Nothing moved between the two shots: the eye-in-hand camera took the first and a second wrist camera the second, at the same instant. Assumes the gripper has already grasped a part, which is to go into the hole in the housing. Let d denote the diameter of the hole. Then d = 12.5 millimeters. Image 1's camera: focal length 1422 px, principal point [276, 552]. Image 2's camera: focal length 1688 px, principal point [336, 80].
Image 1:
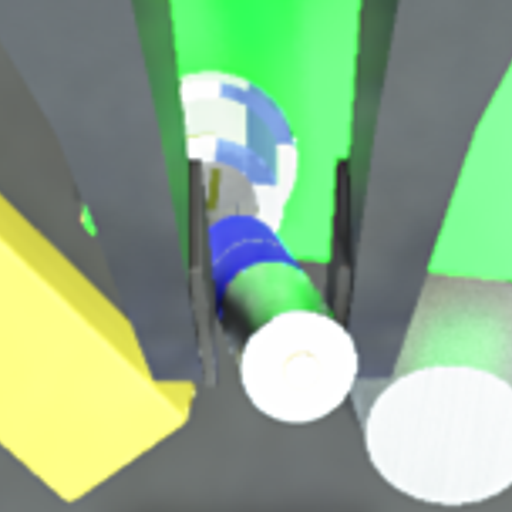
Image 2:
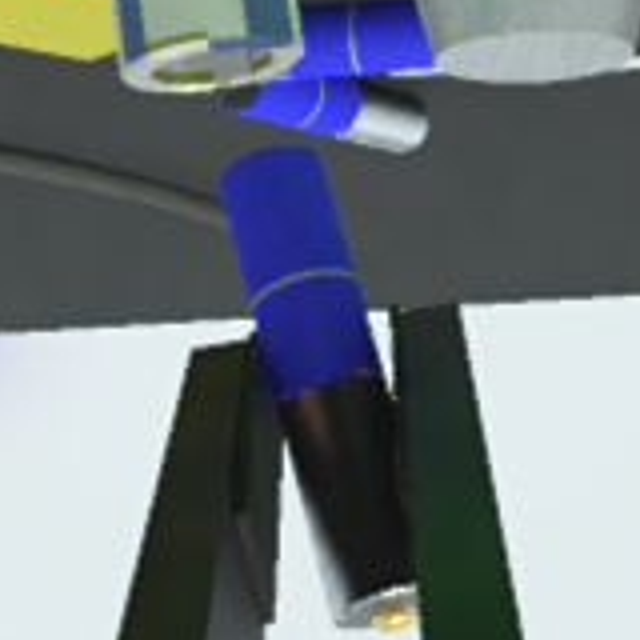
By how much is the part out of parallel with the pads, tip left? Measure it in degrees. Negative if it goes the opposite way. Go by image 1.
+8
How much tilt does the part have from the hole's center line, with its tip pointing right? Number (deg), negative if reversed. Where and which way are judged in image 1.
-7
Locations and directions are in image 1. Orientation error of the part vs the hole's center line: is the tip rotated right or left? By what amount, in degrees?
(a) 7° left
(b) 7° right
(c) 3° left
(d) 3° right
a
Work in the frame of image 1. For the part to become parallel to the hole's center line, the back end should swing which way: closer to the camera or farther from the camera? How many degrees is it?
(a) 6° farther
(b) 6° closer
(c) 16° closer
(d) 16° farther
d
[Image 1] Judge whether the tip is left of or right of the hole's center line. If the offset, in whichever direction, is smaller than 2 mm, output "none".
Right
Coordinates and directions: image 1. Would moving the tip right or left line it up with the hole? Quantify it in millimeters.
4 mm left
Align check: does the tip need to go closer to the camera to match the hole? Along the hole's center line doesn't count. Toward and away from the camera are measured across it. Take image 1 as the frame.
Yes
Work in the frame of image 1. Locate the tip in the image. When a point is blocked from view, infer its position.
[240, 258]
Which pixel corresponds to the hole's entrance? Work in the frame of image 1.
[209, 207]
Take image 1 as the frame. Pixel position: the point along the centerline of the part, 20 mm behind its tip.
[263, 301]
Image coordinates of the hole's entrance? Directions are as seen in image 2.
[213, 67]
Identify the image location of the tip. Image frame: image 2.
[269, 170]
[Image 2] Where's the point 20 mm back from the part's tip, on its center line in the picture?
[321, 355]
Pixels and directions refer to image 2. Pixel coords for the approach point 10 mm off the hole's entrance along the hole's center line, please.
[227, 165]
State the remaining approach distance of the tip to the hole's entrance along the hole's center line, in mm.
11 mm
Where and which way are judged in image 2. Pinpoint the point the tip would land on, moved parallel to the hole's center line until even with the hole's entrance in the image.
[253, 62]
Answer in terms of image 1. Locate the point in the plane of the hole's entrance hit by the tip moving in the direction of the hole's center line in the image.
[240, 214]
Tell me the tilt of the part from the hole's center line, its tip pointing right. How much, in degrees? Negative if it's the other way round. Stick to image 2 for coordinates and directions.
-6
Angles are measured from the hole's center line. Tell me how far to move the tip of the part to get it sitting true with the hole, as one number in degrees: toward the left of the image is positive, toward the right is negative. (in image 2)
-6°
